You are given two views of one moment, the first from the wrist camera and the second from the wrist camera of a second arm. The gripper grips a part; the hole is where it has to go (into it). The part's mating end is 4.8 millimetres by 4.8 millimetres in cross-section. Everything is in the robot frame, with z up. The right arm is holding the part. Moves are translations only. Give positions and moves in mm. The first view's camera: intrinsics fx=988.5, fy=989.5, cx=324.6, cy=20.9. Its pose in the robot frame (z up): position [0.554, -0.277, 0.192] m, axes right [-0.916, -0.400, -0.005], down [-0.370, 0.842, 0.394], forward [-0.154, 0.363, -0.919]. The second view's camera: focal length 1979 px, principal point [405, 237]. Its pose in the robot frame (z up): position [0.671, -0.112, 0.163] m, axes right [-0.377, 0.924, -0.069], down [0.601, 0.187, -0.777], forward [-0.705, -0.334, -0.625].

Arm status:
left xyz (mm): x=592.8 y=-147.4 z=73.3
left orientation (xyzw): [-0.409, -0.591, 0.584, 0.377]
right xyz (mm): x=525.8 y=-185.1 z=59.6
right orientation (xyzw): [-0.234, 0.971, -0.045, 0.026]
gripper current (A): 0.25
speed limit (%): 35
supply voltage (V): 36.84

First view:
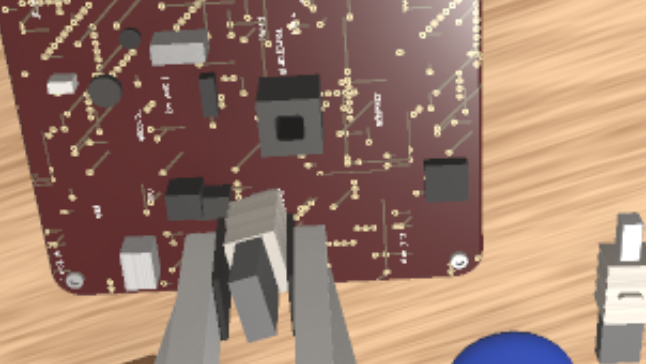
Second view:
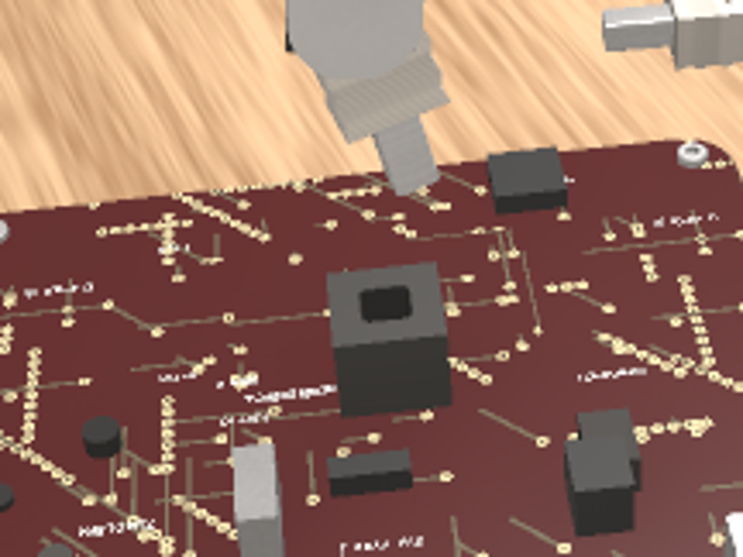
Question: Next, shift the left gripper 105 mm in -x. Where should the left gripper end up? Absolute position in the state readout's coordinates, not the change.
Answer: x=487.8 y=-147.4 z=73.3
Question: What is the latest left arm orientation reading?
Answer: [-0.409, -0.591, 0.584, 0.377]
